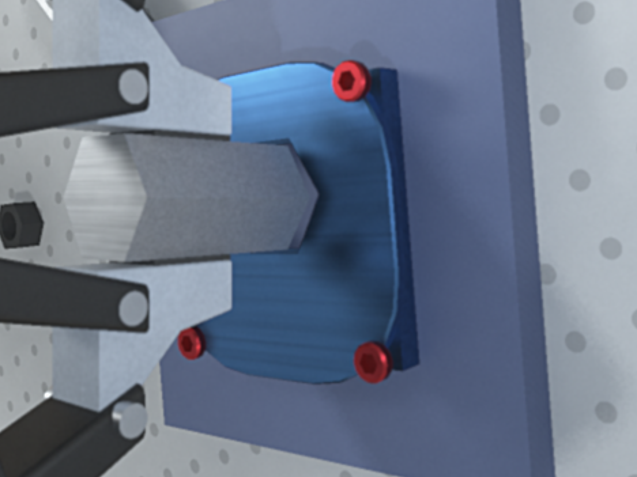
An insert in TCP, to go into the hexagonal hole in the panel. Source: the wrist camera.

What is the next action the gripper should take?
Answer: Swing the insert's back end 3.5° toward the bottom of the picture, pivoting on its tip. Twist it 2.9° anticlockwise, as seen from its back end. Shift the insert 1.9 mm away from the viewer. Then push it straight in.
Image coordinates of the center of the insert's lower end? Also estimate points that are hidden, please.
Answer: (266, 197)
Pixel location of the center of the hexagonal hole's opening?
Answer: (269, 197)
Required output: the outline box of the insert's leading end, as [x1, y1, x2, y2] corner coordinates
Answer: [228, 146, 307, 249]
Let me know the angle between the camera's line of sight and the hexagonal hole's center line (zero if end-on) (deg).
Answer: 44.3
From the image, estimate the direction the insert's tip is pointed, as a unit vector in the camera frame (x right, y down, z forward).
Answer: [0.63, 0.00, 0.77]
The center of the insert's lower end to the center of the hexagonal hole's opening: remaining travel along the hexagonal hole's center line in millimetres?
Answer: 2.8 mm
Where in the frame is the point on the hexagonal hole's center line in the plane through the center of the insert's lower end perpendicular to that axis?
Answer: (258, 198)
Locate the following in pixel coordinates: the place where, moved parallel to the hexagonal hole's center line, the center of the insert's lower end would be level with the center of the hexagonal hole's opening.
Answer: (277, 196)
